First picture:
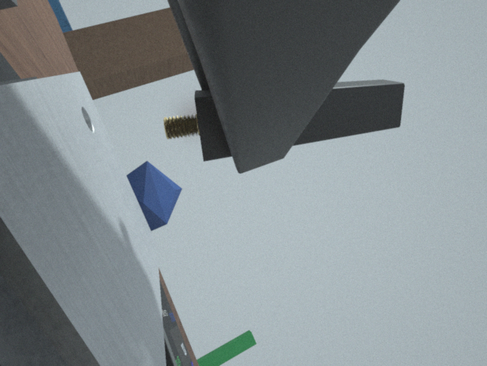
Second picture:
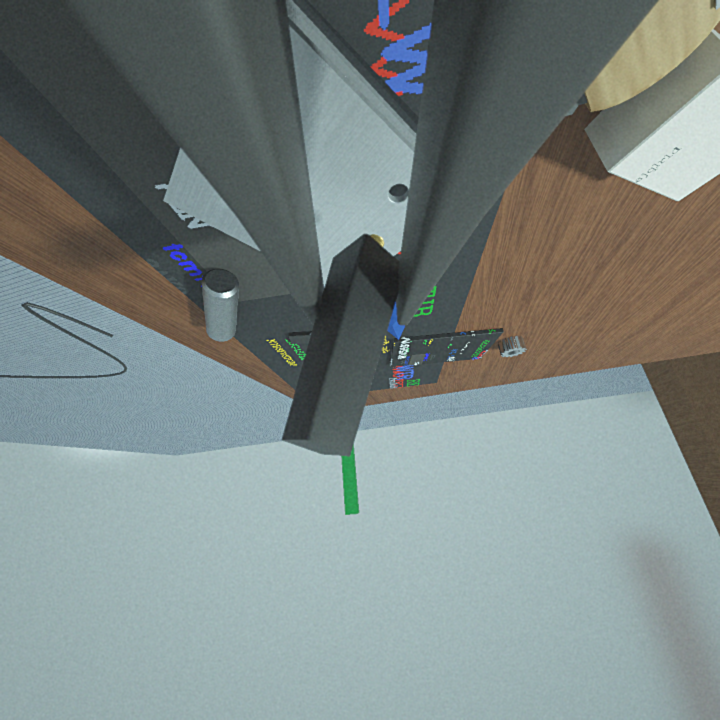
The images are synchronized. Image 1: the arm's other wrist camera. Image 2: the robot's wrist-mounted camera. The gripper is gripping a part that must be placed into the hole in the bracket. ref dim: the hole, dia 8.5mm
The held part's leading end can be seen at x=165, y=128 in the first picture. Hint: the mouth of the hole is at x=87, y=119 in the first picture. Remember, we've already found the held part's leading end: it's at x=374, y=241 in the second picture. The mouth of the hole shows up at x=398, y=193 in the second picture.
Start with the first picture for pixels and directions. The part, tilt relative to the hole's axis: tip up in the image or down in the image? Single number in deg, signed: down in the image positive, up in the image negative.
-10.6

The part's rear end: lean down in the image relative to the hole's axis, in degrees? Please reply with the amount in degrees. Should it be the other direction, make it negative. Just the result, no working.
+10.6

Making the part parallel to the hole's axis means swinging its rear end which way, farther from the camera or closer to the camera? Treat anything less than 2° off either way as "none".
farther

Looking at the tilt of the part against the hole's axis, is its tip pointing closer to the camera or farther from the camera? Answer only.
farther

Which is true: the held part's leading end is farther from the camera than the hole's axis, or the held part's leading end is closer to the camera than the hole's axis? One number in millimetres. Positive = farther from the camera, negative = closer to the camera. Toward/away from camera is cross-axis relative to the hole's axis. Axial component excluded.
-3.8

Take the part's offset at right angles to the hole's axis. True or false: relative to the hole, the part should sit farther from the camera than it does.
True

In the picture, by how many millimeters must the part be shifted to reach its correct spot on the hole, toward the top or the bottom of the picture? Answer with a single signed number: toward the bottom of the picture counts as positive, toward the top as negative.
-10.2 mm

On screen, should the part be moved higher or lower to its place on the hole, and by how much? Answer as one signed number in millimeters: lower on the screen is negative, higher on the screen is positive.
+10.2 mm
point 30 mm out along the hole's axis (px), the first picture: x=173, y=93
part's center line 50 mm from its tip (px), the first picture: x=306, y=112
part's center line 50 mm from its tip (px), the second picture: x=342, y=351
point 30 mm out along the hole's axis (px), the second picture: x=402, y=246
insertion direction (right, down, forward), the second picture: [0.00, -0.90, 0.44]
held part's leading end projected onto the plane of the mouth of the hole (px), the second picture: x=373, y=201
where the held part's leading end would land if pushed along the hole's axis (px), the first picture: x=98, y=149
